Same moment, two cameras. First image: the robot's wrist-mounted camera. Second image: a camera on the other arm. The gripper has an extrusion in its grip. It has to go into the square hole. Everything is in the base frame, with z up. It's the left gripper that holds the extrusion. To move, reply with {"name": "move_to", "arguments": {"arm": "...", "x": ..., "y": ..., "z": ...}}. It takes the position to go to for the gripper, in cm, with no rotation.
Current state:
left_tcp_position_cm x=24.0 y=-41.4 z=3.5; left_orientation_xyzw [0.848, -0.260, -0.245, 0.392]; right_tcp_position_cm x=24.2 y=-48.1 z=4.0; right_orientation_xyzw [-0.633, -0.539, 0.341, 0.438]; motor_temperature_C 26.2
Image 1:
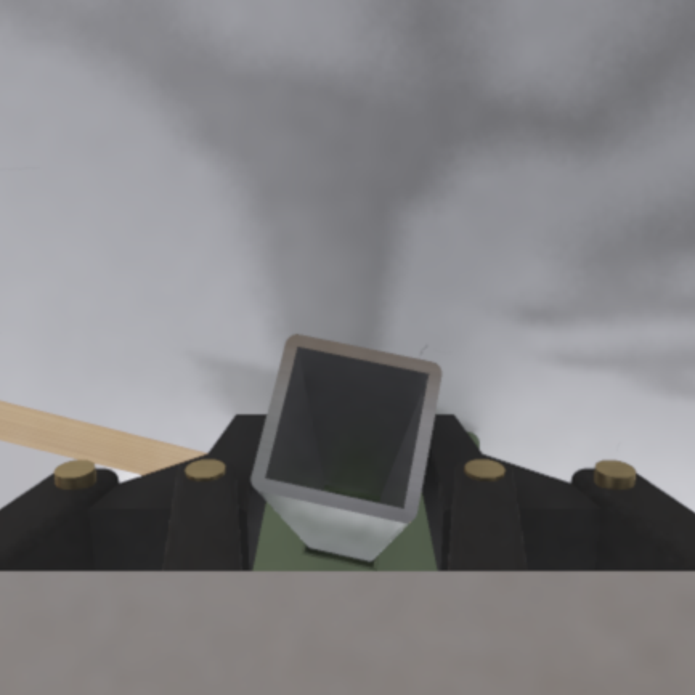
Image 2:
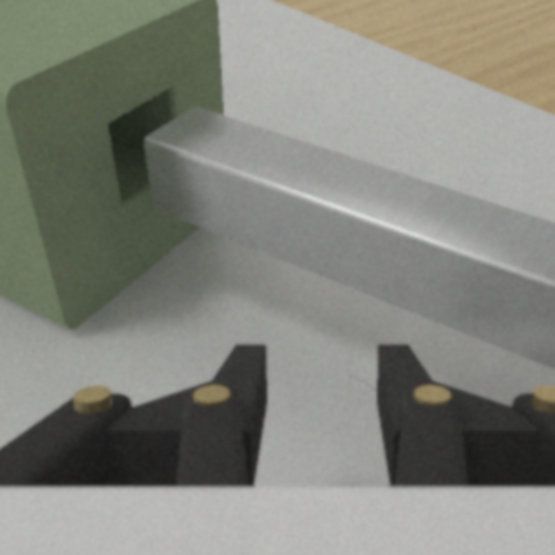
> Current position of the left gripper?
x=24.0 y=-41.4 z=3.5
